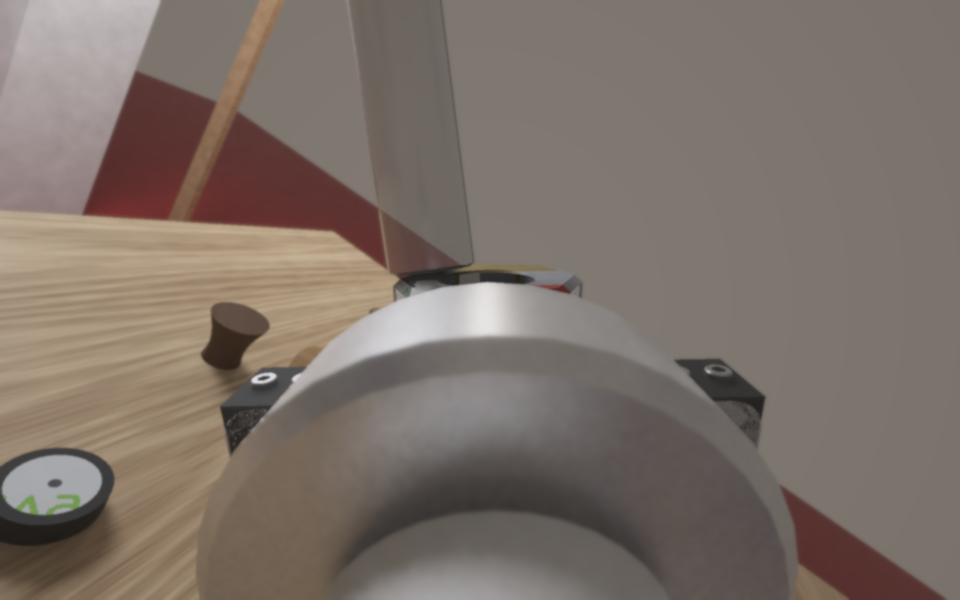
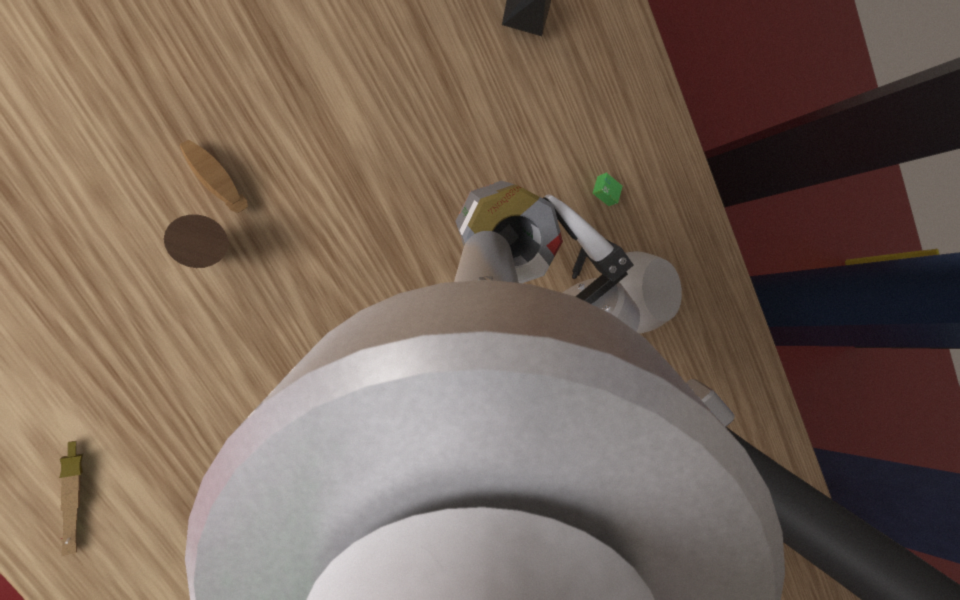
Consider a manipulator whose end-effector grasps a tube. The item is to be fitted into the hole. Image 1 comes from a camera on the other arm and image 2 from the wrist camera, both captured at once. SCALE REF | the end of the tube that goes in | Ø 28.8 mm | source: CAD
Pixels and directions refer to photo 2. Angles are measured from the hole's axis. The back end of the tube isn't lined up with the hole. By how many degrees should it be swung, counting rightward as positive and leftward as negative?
+8°

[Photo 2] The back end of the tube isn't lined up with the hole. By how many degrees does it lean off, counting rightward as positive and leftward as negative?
-8°

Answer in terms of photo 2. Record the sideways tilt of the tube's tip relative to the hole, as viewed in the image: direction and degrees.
Right, 8°

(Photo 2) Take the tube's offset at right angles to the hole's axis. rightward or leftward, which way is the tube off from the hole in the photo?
leftward

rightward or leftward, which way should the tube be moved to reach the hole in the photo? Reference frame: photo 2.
rightward

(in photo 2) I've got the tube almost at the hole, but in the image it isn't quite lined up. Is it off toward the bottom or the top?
bottom
